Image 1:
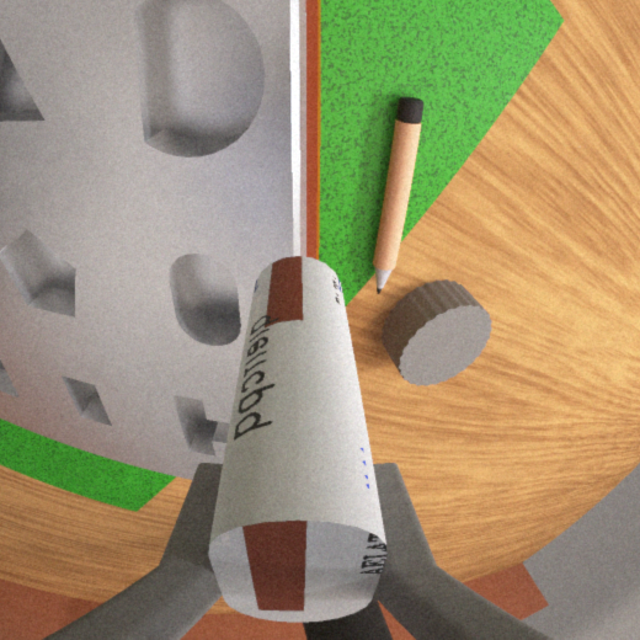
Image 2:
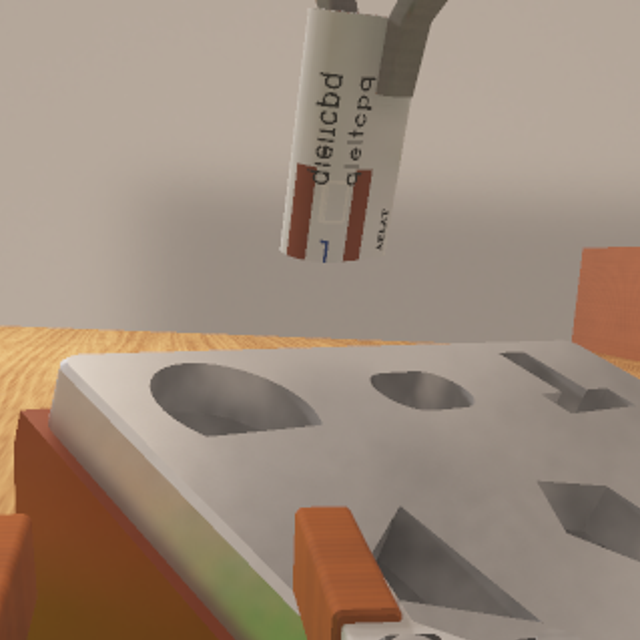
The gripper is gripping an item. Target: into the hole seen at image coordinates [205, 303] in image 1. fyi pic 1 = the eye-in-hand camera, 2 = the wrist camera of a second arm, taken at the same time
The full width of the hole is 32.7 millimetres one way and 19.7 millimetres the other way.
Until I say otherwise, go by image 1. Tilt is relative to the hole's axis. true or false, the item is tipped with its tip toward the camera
false
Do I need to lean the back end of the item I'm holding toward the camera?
No.
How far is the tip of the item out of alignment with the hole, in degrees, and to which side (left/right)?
5 degrees, left
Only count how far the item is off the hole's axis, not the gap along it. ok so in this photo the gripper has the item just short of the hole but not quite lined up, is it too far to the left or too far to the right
too far to the right
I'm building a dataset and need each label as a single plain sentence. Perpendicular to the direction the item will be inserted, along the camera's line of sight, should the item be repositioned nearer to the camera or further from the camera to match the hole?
It should be repositioned further from the camera.
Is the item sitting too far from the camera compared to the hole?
No
